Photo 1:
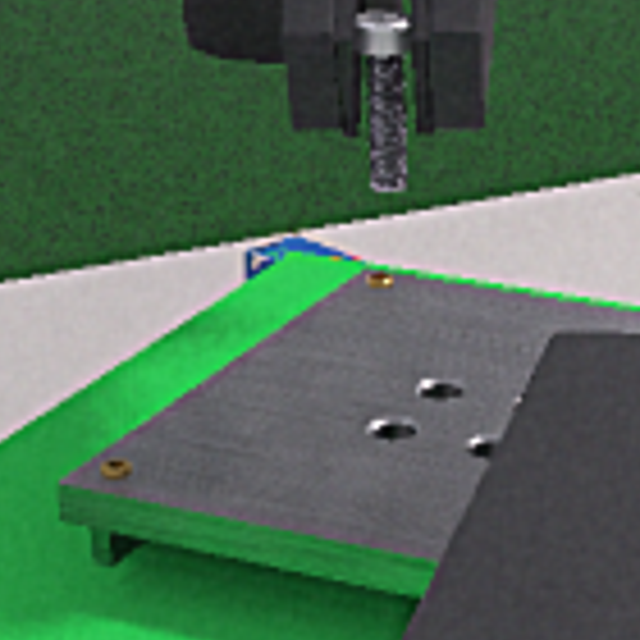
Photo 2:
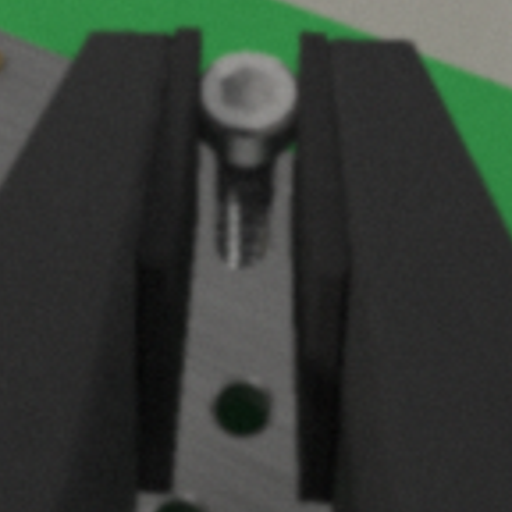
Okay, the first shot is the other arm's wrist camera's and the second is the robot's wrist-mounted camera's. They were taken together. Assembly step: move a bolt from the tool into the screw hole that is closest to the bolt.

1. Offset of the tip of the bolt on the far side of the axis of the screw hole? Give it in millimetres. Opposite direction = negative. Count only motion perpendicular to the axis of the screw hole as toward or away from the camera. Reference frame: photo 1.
0
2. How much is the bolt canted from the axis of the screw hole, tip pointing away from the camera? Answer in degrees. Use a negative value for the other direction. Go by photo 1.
0
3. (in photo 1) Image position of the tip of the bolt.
(389, 186)
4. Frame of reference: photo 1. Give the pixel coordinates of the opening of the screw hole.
(394, 428)
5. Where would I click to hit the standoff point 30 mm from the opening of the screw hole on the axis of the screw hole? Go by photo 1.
(386, 218)
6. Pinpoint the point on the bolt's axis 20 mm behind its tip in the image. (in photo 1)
(384, 36)
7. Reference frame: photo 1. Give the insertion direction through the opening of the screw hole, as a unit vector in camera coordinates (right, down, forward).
[0.00, 0.92, 0.39]
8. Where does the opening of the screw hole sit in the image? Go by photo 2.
(242, 405)
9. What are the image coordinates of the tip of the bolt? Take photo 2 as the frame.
(243, 245)
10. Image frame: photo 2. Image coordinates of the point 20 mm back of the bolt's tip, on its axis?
(247, 109)
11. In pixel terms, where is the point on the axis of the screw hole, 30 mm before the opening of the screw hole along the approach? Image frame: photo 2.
(247, 268)
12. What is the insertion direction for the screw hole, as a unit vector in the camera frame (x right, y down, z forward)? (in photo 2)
[0.04, 0.62, 0.78]
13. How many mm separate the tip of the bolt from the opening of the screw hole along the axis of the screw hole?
34 mm
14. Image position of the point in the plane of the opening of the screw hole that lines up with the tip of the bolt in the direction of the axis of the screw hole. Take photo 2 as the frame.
(237, 406)
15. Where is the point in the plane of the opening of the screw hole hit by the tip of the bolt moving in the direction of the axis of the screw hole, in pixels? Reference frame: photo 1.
(397, 428)
